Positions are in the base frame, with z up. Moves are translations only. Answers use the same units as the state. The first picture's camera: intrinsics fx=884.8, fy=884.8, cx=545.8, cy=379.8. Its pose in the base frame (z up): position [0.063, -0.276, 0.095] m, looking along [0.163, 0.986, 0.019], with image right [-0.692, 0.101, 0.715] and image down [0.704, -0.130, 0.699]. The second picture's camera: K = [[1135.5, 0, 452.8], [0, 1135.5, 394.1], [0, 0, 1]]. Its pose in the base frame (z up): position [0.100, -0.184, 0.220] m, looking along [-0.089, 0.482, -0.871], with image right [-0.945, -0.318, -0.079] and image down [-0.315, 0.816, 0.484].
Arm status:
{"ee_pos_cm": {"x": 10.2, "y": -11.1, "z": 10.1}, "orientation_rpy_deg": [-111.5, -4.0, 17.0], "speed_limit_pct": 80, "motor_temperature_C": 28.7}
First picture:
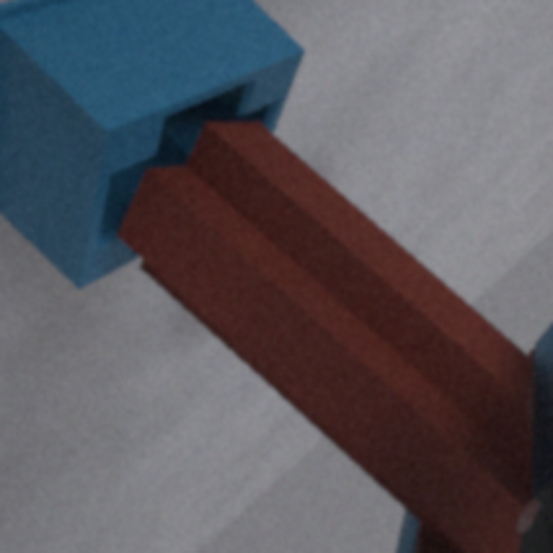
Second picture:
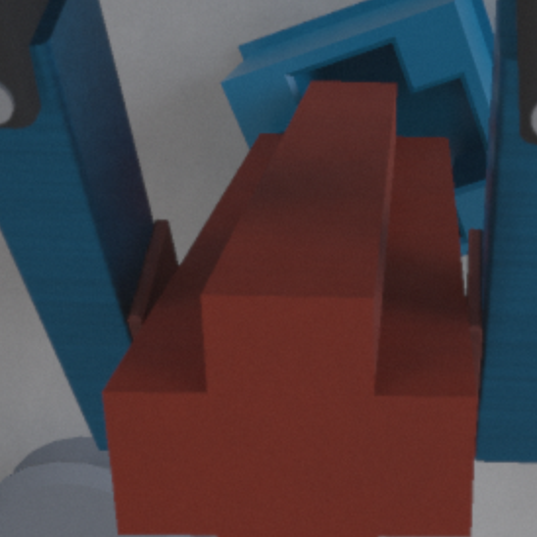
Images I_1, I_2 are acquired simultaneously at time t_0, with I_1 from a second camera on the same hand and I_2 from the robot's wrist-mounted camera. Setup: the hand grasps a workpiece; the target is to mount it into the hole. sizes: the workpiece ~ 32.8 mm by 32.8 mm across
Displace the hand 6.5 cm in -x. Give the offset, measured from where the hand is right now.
{"x": -6.5, "y": 0.0, "z": 0.0}
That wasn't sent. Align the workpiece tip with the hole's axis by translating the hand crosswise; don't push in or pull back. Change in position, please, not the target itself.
{"x": -0.3, "y": -0.3, "z": 0.0}
